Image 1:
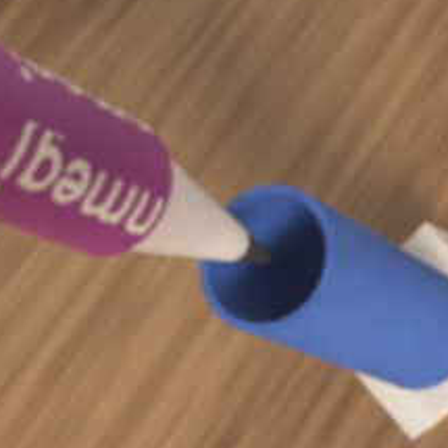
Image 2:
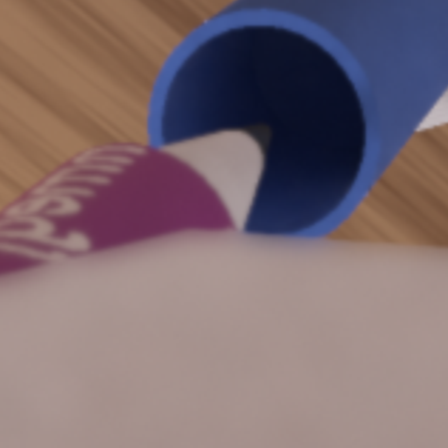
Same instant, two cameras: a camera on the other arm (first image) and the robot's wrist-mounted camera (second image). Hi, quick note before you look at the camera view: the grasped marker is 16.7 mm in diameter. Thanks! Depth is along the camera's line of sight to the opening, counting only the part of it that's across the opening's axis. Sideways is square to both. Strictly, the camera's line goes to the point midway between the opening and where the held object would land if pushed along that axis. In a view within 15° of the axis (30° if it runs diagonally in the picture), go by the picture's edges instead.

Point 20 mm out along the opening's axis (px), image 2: [200, 193]
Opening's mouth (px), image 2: [262, 133]
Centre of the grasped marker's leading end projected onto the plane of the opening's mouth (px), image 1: [266, 258]
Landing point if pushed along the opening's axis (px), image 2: [262, 133]
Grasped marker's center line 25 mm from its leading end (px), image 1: [169, 213]
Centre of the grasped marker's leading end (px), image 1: [265, 257]

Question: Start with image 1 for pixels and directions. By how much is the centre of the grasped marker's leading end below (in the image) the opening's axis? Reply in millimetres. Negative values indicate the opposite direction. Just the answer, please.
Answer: 0.0
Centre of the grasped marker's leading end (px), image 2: [261, 133]
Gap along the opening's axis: 0.2 mm
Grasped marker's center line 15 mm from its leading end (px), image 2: [216, 177]
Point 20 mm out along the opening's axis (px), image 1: [190, 223]
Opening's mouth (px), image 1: [266, 258]

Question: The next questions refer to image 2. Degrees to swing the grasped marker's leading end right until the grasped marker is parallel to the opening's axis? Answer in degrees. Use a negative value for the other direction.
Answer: 0

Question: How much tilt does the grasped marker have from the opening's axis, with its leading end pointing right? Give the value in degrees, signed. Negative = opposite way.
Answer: 0
